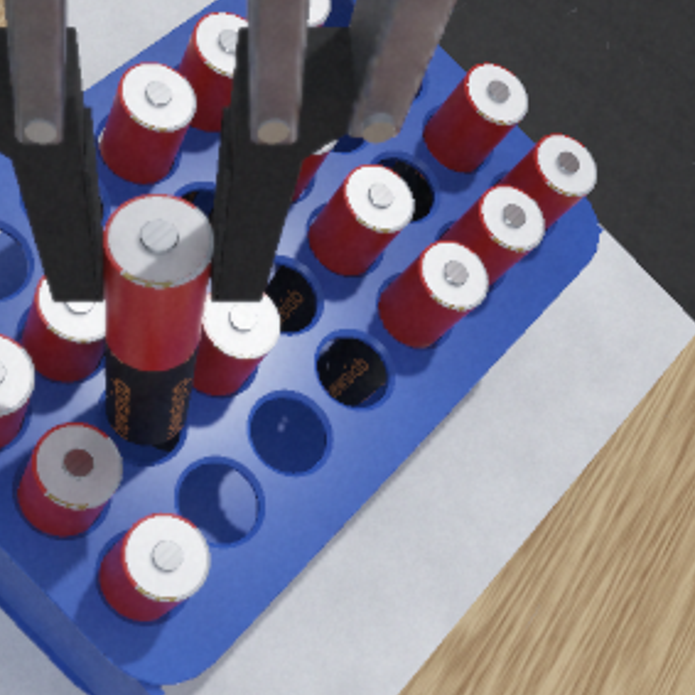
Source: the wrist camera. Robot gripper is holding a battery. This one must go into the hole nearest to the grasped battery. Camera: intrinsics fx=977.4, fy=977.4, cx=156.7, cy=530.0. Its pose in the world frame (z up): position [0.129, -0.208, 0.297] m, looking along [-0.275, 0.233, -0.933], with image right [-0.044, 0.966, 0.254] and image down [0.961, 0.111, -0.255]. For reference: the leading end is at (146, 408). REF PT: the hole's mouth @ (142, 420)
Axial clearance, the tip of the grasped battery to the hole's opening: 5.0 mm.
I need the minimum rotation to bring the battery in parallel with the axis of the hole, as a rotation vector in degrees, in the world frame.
[-12, 4, 0]

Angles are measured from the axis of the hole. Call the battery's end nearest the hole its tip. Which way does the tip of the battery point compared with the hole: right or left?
Right

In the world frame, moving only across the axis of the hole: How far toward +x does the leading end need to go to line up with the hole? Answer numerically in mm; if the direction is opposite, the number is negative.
1.3

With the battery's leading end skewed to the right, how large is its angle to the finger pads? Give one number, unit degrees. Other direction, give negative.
-2

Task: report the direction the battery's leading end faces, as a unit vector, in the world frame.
[0.07, 0.22, -0.97]

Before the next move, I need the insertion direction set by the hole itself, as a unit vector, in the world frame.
[0.00, 0.00, -1.00]

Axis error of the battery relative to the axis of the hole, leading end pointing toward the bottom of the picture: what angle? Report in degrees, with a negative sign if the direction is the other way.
4

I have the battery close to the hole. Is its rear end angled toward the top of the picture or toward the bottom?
Top
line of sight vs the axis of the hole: 26 degrees
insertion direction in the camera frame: [-0.25, 0.26, 0.93]
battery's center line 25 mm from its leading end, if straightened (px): (173, 368)
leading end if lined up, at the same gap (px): (146, 413)
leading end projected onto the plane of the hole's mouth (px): (141, 415)
